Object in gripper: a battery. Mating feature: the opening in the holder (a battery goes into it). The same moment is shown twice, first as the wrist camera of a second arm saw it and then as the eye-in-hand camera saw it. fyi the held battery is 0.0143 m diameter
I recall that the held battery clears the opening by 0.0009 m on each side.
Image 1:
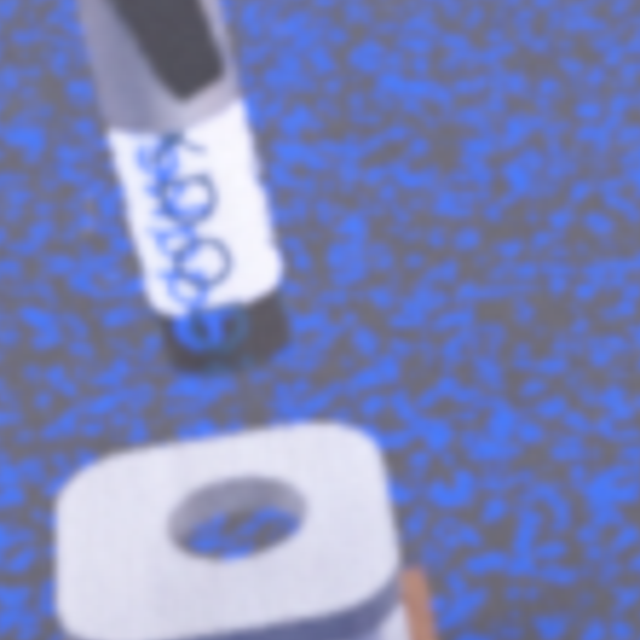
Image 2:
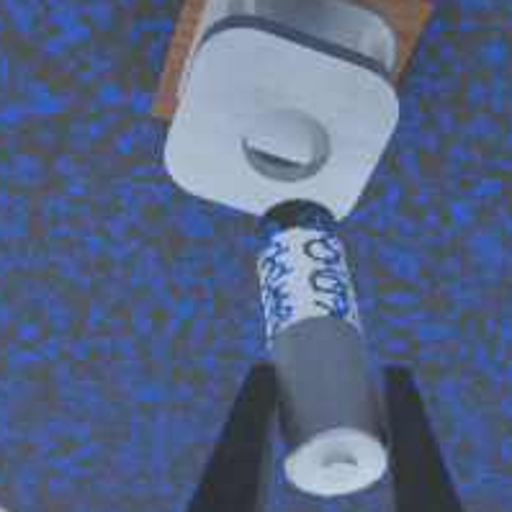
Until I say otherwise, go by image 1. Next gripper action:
Tilt the battery's tail end 3° to the right and 8° nearer to the camera, pivoting on its tip. Move the battery 2.5 mm to the left and 3.3 mm nearer to the camera. Then slide it straight in.
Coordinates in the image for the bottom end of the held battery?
(230, 349)
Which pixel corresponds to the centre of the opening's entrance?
(237, 517)
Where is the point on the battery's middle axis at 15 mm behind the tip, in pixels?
(200, 224)
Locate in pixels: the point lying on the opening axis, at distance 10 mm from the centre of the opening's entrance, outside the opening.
(223, 442)
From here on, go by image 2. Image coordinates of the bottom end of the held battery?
(295, 231)
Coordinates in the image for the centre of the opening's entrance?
(286, 146)
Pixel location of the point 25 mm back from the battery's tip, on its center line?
(314, 334)
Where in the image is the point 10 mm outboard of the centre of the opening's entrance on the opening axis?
(284, 180)
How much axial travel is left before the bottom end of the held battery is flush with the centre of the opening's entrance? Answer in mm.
19.5 mm
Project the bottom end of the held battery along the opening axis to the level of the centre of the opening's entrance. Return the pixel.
(299, 162)
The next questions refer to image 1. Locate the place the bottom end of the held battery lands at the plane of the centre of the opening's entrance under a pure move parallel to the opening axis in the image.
(256, 496)
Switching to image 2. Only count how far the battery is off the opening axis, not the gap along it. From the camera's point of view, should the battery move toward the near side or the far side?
Toward the near side.
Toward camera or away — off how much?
3.3 mm away from the camera.
